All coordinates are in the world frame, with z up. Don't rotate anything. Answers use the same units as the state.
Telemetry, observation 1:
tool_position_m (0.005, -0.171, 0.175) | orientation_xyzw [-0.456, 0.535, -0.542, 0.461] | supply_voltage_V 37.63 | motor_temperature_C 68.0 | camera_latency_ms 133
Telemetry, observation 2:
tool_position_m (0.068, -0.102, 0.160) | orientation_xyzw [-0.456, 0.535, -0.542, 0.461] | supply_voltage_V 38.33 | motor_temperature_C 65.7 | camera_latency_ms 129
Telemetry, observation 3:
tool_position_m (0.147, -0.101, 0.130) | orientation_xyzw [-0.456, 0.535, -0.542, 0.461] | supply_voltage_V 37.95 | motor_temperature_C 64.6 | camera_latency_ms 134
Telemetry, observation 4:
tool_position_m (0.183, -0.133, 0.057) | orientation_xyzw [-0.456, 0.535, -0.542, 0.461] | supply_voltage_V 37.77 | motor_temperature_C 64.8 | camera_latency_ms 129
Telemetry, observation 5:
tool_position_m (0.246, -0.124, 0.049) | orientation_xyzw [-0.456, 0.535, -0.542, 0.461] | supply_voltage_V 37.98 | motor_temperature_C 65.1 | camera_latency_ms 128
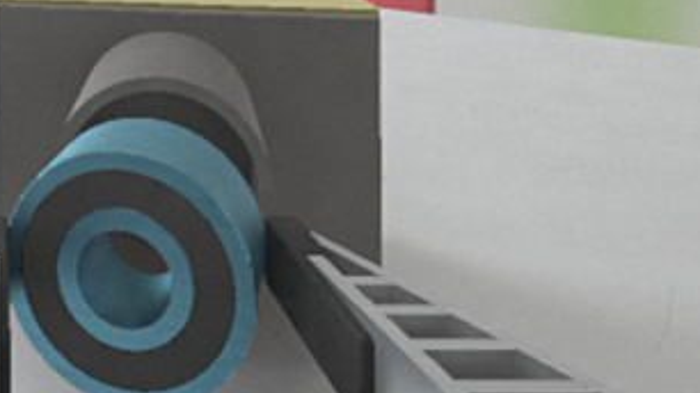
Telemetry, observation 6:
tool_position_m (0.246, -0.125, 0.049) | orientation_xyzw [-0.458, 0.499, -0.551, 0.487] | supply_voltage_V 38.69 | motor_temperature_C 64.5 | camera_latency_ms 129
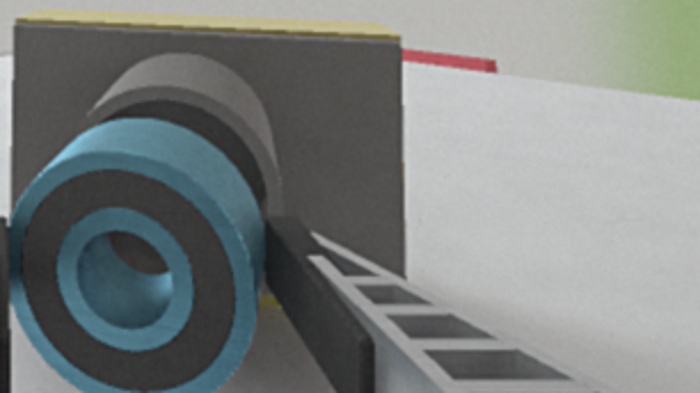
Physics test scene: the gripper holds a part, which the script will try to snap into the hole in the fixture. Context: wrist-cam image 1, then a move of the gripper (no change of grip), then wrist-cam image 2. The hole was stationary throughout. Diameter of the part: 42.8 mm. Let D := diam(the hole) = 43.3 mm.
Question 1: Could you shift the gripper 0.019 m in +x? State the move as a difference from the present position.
(0.019, 0.000, 0.000)
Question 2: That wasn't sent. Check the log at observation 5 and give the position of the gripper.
(0.246, -0.124, 0.049)
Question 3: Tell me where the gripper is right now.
(0.246, -0.125, 0.049)
